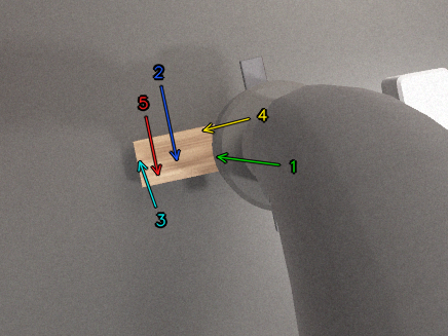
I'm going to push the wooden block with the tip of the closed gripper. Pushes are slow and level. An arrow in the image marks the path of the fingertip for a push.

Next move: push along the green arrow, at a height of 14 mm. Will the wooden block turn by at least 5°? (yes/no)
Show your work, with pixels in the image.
The push goes from (279, 164) to (218, 156).
In the image, it goes mostly left.
The center of mass is at (184, 153).
The push's line passes through the center of mass.
Pushing left, through the center of mass, slides it with almost no turn.
Answer: no
